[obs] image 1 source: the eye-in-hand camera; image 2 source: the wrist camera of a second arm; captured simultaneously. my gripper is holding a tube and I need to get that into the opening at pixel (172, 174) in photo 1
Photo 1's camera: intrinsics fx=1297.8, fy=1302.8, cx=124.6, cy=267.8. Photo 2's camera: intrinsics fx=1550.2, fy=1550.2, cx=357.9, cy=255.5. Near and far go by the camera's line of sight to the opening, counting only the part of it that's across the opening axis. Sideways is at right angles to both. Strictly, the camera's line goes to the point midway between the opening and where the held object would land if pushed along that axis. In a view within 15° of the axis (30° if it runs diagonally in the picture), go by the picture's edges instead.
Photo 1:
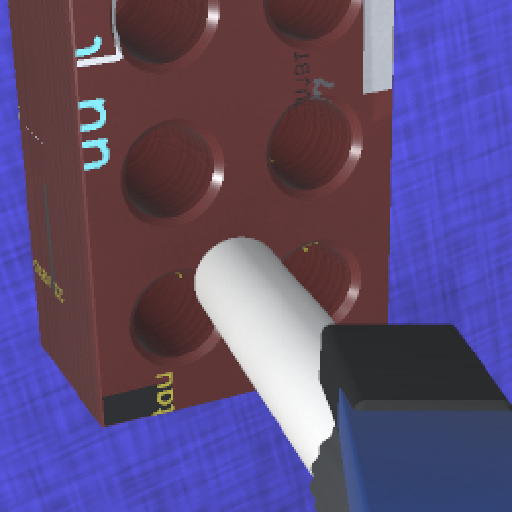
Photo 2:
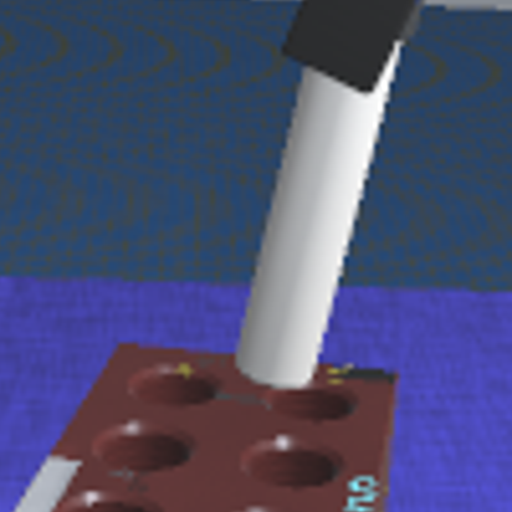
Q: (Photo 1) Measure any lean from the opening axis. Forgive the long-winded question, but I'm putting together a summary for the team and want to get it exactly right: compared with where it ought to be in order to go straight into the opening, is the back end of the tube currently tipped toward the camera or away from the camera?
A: Toward
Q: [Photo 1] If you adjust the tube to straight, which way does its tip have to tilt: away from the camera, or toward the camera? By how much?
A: Toward the camera, 9 degrees
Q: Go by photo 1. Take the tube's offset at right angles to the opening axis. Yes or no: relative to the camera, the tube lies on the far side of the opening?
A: Yes
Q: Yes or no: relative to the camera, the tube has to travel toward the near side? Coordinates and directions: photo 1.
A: Yes
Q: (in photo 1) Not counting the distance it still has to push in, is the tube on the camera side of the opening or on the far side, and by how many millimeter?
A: On the far side, 17.1 mm.
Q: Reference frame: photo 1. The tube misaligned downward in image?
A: Yes
